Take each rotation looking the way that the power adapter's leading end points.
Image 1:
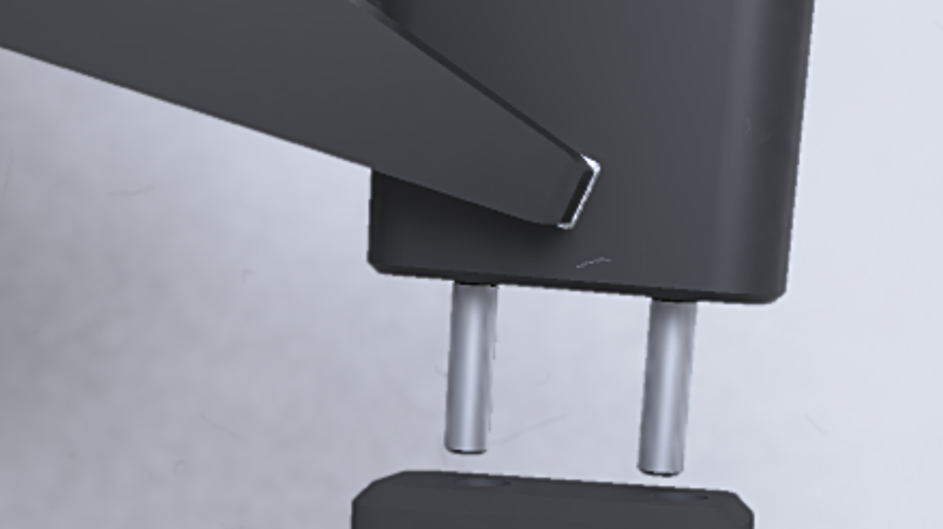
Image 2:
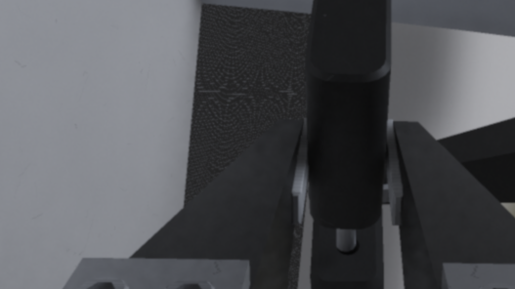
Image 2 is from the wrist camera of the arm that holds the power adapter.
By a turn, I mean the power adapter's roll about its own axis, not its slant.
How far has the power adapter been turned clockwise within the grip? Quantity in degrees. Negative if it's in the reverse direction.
1.8
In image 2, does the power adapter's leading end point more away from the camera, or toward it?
away
